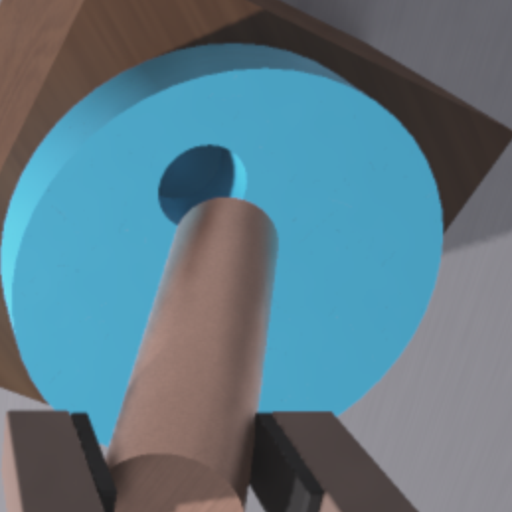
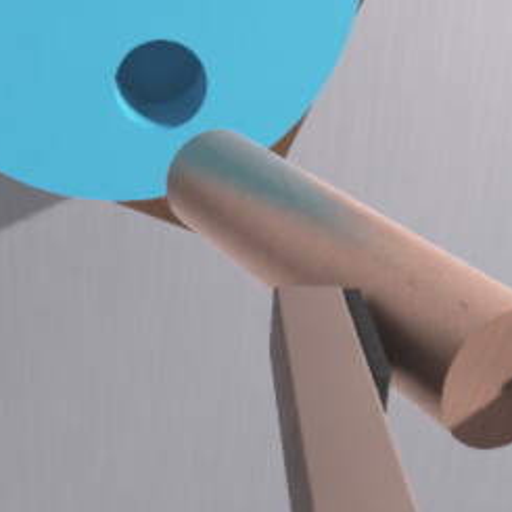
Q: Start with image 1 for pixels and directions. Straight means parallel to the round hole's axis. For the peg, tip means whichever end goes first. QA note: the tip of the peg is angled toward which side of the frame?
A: Right
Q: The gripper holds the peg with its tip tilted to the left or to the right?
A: The tip is tilted to the right.
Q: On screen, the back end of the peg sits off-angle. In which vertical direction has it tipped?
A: Down
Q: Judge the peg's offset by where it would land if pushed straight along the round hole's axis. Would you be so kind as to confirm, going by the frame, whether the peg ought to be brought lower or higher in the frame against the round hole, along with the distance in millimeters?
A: Lower, 5.0 mm
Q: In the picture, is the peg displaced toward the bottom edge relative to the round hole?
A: No
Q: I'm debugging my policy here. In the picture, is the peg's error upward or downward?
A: Upward
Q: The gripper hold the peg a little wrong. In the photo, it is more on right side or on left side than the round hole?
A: Left side
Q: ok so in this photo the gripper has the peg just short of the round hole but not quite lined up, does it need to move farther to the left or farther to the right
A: farther to the right
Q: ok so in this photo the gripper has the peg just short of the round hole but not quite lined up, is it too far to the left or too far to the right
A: too far to the left
